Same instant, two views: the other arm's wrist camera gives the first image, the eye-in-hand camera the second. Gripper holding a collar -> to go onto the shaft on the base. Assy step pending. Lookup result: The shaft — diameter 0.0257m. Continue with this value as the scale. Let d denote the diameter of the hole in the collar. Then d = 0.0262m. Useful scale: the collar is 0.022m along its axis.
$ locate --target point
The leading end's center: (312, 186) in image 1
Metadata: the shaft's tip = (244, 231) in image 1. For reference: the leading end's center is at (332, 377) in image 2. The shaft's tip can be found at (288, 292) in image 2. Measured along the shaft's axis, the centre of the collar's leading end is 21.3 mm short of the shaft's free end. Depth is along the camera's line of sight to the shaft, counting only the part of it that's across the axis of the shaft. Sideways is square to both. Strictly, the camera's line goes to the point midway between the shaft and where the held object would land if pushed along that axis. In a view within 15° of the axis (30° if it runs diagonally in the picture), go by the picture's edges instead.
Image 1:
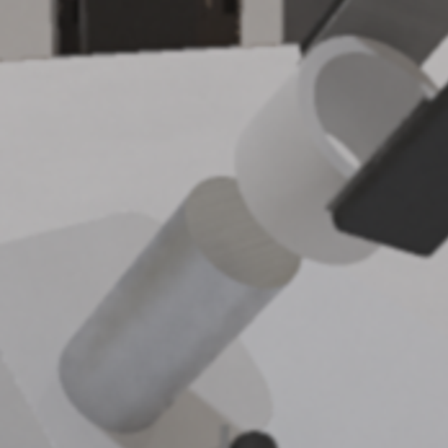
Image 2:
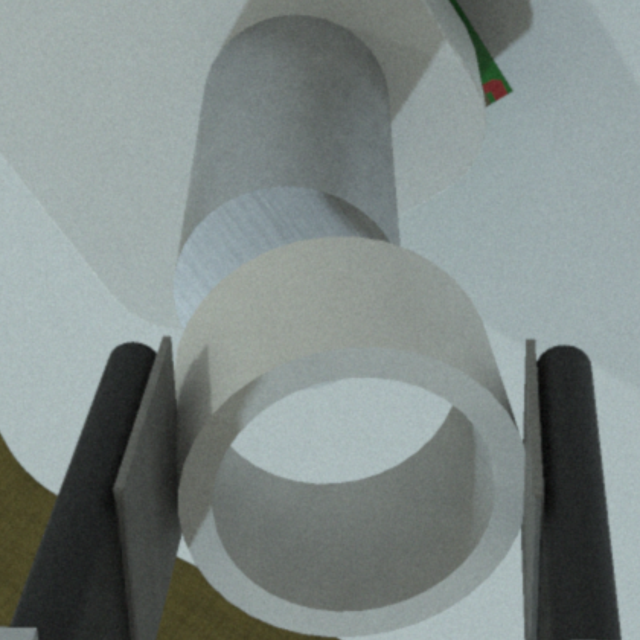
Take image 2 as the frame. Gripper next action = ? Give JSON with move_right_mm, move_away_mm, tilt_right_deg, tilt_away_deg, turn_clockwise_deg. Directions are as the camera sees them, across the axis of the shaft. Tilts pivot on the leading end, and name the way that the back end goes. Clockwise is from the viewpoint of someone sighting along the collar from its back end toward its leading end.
{"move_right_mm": -4.9, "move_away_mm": 1.3, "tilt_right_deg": -5, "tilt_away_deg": -1, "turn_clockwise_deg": 0}
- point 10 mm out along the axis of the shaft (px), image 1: (272, 200)
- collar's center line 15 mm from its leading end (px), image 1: (359, 139)
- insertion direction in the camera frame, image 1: [-0.40, 0.45, 0.79]
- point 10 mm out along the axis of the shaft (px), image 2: (286, 334)
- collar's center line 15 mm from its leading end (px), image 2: (347, 459)
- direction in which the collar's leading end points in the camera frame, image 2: [-0.07, -0.53, 0.84]
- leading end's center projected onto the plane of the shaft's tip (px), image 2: (332, 282)
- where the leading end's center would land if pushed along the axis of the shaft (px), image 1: (251, 253)

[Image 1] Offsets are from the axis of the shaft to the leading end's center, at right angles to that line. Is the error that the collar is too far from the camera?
No

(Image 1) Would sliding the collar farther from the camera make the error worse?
No
